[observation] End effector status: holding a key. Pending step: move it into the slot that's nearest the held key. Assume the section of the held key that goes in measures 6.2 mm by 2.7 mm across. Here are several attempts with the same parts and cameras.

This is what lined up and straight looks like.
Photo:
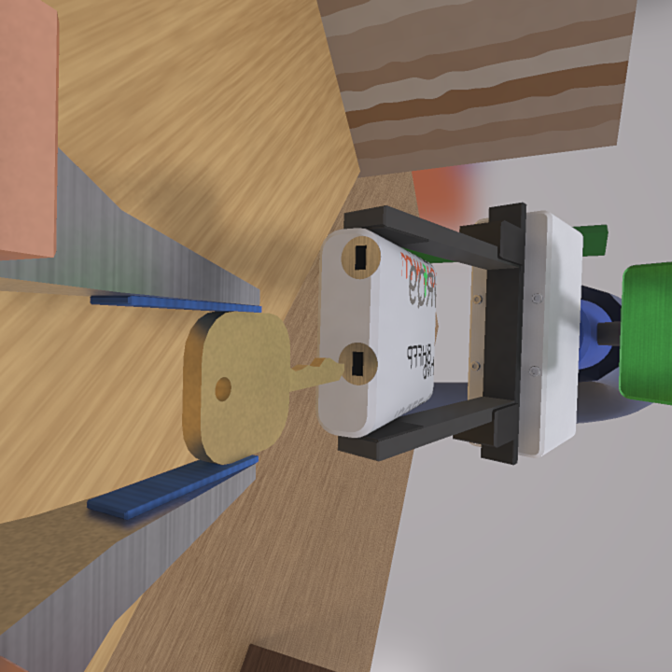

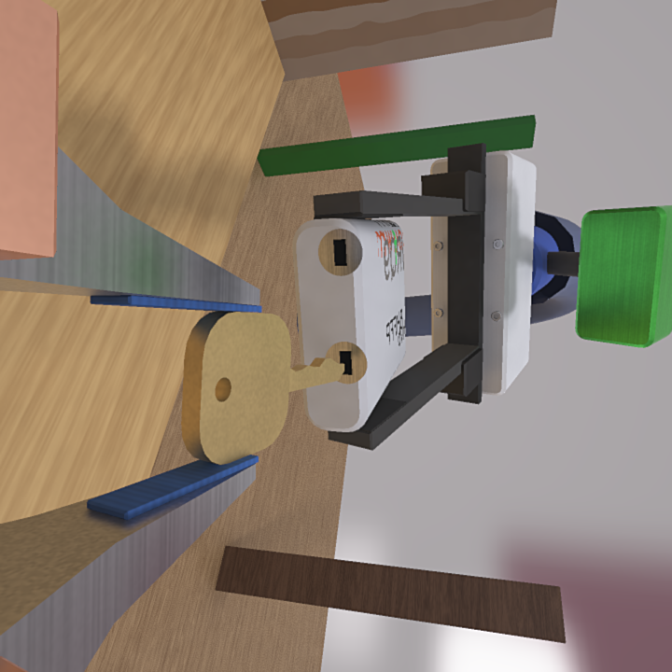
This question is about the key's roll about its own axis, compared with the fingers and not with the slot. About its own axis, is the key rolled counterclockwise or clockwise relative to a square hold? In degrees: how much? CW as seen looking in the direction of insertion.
clockwise, 1.9°
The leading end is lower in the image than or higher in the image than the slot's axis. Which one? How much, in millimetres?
higher, 1.2 mm
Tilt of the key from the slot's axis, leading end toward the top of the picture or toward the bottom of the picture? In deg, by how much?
down, 12.0°
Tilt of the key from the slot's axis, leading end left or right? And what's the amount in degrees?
right, 8.6°
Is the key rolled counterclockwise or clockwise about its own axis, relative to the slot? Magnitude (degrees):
clockwise, 1.9°
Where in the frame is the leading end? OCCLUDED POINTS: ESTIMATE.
(339, 366)

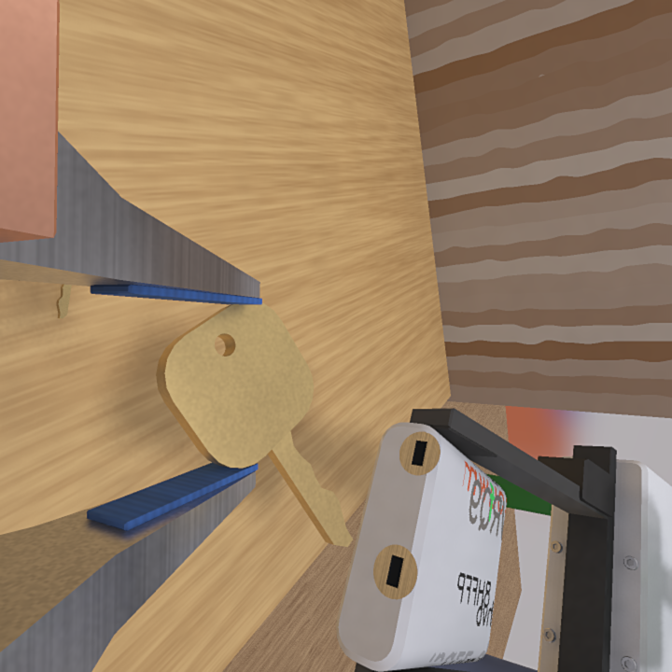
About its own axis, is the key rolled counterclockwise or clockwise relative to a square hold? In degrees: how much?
counterclockwise, 17.5°
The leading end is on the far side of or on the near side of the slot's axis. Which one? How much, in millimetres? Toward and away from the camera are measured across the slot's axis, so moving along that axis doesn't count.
near side, 2.4 mm
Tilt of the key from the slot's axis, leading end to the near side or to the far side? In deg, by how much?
near side, 12.1°
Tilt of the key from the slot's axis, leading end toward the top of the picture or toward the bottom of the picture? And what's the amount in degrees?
down, 31.1°
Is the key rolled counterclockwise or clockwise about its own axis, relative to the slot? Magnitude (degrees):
clockwise, 3.0°
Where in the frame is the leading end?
(345, 541)

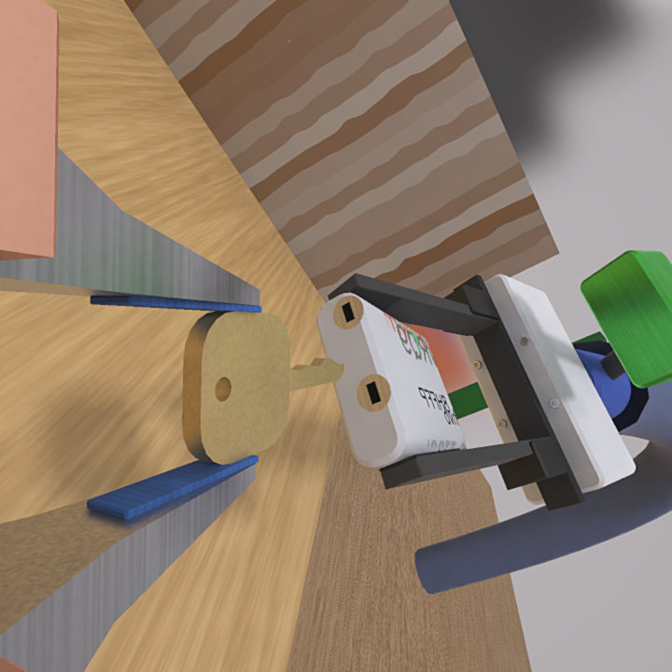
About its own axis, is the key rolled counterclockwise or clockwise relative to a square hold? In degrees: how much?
0.0°
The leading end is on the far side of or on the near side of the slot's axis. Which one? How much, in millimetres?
near side, 4.3 mm
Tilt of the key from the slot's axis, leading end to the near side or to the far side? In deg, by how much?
far side, 8.3°
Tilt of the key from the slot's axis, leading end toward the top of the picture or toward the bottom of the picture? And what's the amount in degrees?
up, 11.9°
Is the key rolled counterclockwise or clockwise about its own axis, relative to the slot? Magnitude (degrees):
clockwise, 26.8°
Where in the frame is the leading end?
(339, 366)

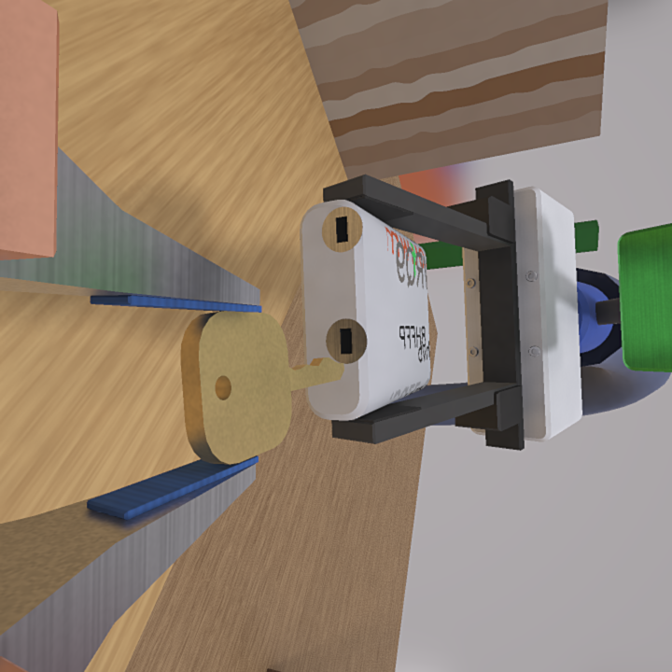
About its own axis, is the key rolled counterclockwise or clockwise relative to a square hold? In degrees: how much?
counterclockwise, 7.0°
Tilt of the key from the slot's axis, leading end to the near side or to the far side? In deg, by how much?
0.0°
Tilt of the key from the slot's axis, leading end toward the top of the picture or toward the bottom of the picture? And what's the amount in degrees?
0.0°
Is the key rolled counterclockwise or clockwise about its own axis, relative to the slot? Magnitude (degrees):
counterclockwise, 2.9°
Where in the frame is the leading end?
(339, 366)

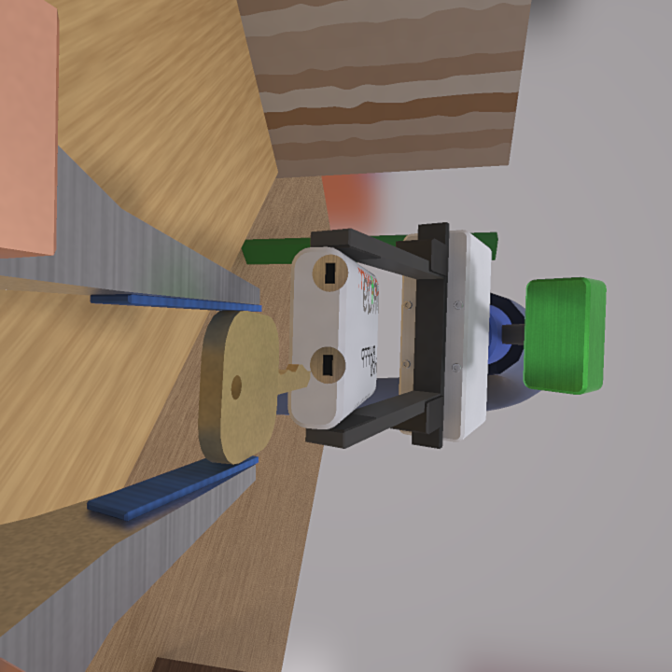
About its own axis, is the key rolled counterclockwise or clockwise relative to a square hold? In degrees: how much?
clockwise, 0.1°
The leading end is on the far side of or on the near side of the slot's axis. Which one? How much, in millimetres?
near side, 1.4 mm
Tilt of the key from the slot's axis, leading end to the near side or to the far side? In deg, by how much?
far side, 3.4°
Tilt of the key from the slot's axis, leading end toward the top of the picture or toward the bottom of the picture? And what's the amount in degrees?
down, 2.5°
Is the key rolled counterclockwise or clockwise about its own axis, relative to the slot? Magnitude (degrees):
0.0°
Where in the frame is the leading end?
(305, 374)

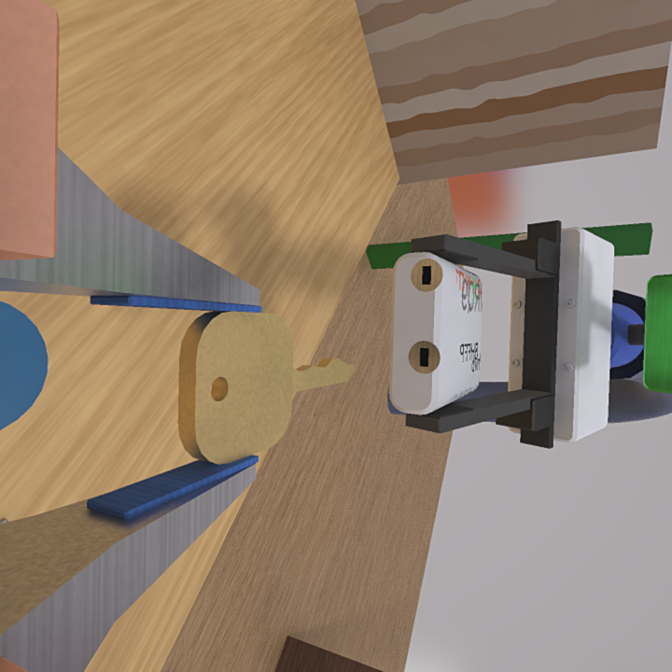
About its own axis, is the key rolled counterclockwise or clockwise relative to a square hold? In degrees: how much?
0.0°
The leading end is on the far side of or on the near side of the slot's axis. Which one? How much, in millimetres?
far side, 0.1 mm
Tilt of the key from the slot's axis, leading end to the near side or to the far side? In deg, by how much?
0.0°
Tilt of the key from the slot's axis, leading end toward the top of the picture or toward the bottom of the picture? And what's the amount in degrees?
0.0°
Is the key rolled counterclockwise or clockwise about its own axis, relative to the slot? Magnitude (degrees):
0.0°
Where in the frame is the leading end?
(349, 367)

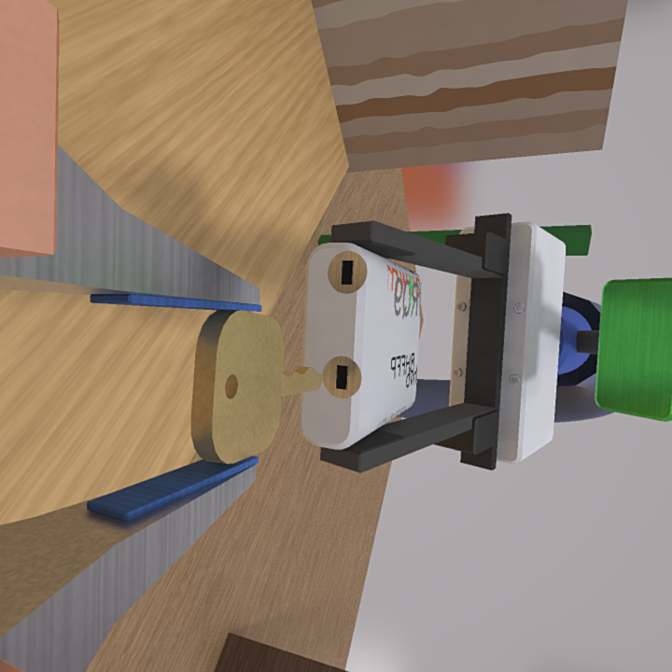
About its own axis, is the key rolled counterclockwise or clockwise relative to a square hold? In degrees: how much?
clockwise, 0.2°
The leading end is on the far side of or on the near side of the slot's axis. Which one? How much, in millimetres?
far side, 1.4 mm
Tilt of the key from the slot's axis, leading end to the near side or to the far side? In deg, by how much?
far side, 8.0°
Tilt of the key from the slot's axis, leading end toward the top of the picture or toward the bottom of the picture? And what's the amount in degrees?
down, 2.5°
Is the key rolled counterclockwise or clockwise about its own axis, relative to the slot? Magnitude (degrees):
counterclockwise, 1.6°
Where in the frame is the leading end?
(318, 377)
